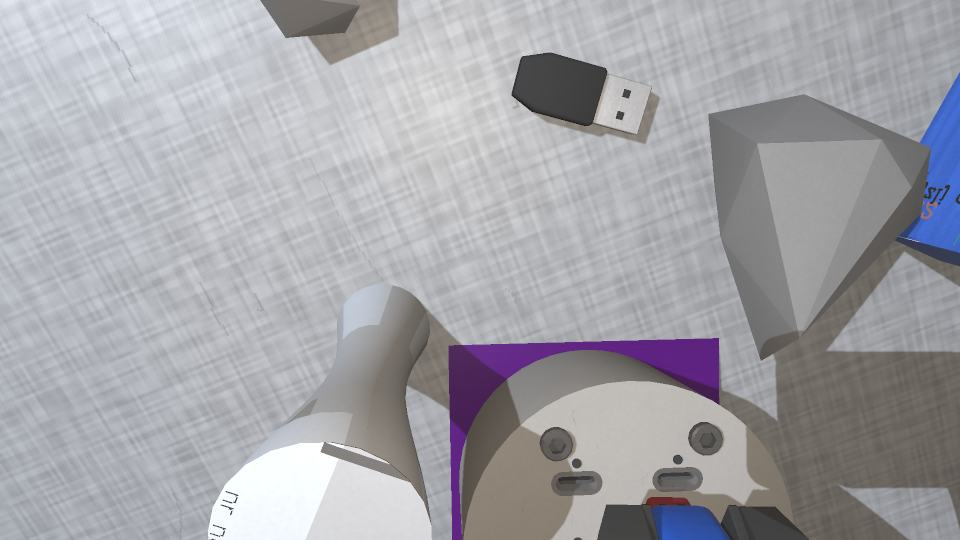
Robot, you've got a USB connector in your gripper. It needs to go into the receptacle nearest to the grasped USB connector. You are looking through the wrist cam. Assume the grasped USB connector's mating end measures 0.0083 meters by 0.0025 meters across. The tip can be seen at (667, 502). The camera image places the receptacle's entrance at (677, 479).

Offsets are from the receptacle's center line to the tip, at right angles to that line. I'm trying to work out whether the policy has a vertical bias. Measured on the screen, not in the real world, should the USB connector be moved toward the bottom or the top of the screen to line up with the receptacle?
Top

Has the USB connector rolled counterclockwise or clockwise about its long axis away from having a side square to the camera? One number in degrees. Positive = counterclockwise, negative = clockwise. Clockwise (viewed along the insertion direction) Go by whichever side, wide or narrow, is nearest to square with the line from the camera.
-30

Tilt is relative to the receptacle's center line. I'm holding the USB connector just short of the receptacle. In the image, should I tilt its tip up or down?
Down

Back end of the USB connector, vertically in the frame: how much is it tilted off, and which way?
6°, down

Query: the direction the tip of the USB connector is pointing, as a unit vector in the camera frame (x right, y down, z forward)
[0.02, -0.14, 0.99]

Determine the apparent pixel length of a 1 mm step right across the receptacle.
4.6

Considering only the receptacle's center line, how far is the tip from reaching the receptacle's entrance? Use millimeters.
9.4 mm

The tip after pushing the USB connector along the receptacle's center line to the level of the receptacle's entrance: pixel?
(650, 484)

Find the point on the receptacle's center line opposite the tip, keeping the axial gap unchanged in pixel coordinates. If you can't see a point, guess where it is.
(695, 497)

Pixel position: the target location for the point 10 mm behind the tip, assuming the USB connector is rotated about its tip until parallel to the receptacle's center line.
(687, 525)

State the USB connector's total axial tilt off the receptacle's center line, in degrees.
8 degrees
